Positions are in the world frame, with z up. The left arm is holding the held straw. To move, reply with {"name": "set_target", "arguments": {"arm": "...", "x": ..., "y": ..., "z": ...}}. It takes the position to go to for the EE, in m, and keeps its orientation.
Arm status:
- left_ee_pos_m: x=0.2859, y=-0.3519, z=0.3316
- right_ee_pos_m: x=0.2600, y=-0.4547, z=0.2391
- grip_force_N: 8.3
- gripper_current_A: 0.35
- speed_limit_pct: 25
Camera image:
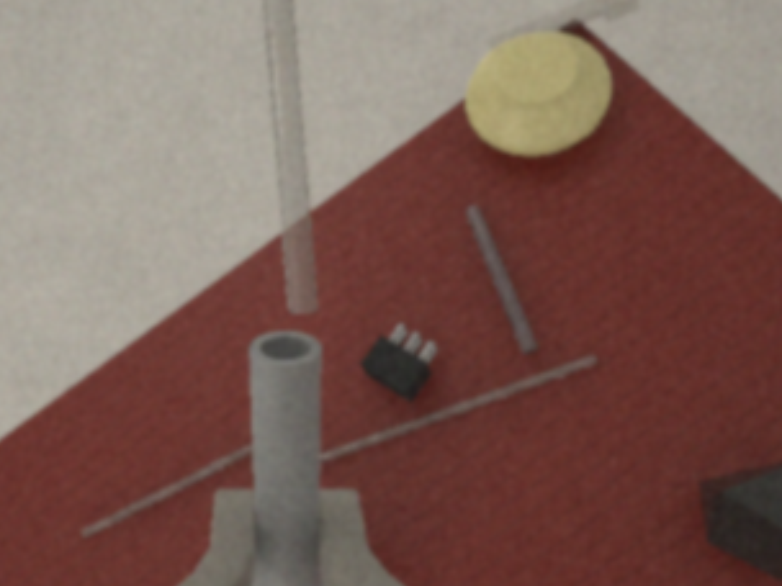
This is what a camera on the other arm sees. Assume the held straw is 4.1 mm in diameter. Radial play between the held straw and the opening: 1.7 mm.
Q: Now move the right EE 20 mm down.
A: {"name": "set_target", "arguments": {"arm": "right", "x": 0.2600, "y": -0.4547, "z": 0.2191}}
